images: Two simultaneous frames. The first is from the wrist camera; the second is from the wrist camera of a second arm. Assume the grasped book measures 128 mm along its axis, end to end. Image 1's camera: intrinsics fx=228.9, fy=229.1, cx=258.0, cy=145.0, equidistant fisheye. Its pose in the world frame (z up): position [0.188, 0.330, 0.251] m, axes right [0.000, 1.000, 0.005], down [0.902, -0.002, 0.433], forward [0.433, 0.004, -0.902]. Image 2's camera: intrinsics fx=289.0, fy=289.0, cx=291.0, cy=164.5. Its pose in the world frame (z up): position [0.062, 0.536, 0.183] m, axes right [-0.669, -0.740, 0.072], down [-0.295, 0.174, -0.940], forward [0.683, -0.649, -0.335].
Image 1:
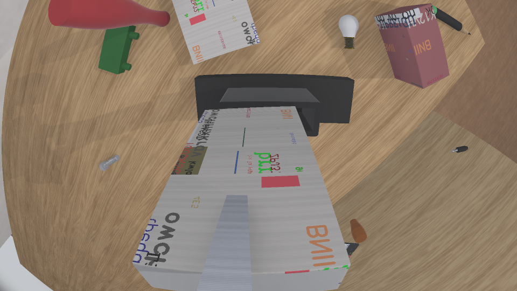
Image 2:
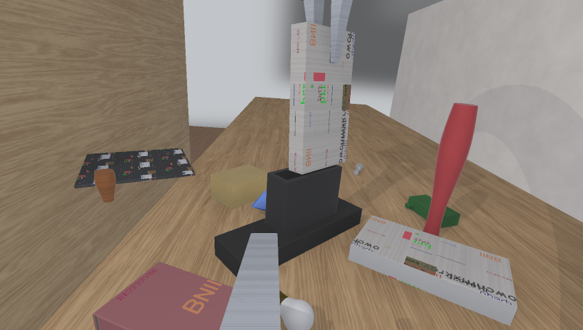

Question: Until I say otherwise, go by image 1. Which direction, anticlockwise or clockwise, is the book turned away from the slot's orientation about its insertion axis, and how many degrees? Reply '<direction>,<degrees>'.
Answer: anticlockwise,2
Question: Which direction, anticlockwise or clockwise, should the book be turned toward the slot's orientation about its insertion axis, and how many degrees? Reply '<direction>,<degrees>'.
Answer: clockwise,2
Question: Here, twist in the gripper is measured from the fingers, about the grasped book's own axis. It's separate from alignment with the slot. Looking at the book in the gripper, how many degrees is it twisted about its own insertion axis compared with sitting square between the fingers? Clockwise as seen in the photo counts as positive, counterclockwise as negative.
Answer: -2°
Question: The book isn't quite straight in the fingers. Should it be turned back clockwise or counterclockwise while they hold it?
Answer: It should be turned back clockwise, 2 degrees.
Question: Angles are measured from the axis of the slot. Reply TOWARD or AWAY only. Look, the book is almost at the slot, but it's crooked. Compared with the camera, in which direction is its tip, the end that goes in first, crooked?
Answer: TOWARD
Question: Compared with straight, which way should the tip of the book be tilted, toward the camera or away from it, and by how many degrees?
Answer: Away from the camera, 5°
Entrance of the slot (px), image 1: (270, 119)
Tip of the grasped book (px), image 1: (250, 118)
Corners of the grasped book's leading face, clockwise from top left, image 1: (205, 109), (295, 106), (294, 127), (208, 130)
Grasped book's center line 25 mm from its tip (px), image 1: (249, 133)
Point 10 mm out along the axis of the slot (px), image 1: (271, 124)
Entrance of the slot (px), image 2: (306, 169)
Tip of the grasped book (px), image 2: (318, 165)
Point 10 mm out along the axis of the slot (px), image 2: (307, 160)
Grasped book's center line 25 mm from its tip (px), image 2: (319, 141)
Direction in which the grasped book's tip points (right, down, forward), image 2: [-0.02, 0.96, 0.27]
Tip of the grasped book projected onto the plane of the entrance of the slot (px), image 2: (318, 167)
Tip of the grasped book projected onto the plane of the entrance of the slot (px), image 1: (250, 117)
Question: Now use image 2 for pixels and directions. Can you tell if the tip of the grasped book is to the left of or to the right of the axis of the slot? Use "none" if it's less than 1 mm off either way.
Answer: Right
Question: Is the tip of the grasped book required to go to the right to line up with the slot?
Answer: No
